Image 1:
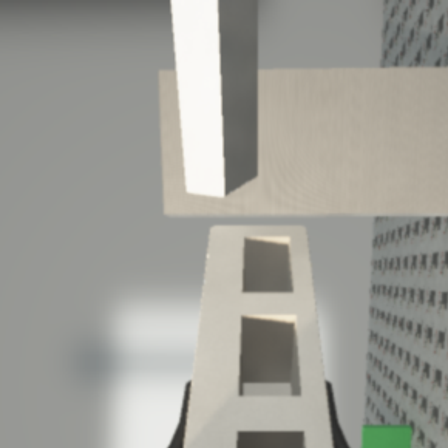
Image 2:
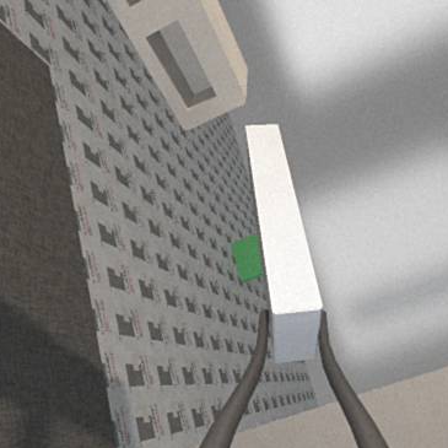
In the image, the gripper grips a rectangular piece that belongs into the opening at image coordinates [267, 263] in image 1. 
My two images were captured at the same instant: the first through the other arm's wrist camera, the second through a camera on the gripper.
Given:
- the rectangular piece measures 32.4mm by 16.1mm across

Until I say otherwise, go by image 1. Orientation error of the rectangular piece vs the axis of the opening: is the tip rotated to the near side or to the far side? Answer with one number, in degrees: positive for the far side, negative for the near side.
-11

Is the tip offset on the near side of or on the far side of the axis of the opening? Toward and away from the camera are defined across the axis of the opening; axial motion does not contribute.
far side

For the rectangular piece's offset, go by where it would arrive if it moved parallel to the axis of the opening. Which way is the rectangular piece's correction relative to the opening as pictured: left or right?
Right

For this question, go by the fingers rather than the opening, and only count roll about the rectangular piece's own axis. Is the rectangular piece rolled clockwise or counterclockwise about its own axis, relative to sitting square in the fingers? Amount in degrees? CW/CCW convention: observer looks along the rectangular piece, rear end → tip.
clockwise, 1°

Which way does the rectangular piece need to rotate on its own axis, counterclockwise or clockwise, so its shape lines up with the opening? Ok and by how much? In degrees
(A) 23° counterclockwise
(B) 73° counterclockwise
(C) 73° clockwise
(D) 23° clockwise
A

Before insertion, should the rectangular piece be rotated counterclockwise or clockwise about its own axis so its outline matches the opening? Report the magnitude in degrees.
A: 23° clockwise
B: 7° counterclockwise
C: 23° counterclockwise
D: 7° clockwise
C
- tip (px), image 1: (224, 185)
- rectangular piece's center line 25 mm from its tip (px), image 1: (221, 116)
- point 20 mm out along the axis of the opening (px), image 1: (268, 209)
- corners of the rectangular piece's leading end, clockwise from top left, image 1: (189, 192), (224, 174), (255, 177), (223, 197)
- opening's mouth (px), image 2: (182, 68)
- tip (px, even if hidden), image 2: (262, 154)
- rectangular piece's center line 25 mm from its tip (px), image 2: (267, 181)
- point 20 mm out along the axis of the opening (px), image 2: (176, 77)
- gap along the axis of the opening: 3.6 mm
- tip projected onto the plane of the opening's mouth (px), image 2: (262, 151)
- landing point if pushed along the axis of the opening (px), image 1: (224, 193)
